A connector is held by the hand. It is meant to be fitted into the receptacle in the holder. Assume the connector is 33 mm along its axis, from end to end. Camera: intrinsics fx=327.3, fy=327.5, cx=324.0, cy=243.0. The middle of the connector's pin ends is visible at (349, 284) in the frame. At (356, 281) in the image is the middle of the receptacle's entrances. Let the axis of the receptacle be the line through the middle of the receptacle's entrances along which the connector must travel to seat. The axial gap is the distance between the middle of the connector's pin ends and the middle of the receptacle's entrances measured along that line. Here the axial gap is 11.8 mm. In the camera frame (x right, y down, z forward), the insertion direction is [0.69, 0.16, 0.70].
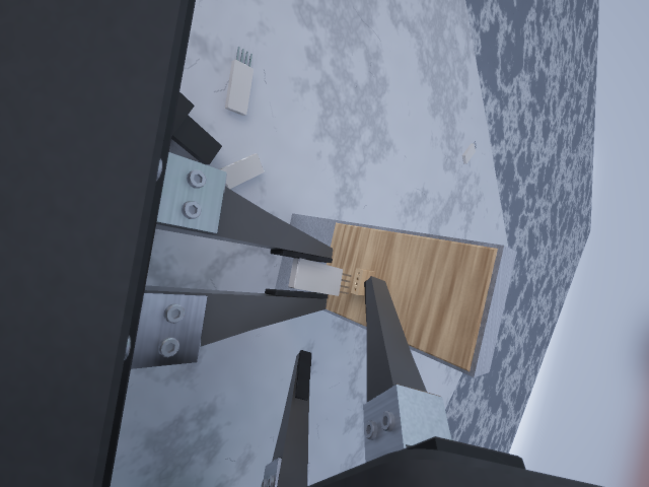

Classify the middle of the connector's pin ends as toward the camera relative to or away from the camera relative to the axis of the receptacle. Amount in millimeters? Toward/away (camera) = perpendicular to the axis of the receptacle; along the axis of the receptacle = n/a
Toward, 5.5 mm

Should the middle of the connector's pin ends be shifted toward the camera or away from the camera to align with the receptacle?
Away

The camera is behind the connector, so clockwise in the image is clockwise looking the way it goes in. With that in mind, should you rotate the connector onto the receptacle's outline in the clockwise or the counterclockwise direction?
Rotate it in the clockwise direction.

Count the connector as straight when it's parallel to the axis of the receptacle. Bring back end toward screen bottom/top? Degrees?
Toward screen bottom, 4°

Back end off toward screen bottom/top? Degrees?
Toward screen top, 4°

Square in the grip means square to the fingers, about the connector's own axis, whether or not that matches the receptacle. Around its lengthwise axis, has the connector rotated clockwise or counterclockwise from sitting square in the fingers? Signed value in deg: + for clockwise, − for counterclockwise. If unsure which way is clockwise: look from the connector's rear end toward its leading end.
0
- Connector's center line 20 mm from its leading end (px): (317, 277)
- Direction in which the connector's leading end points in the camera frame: [0.68, 0.22, 0.70]
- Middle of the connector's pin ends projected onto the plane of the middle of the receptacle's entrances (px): (365, 286)
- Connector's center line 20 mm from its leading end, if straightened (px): (316, 281)
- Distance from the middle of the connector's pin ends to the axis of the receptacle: 5.8 mm
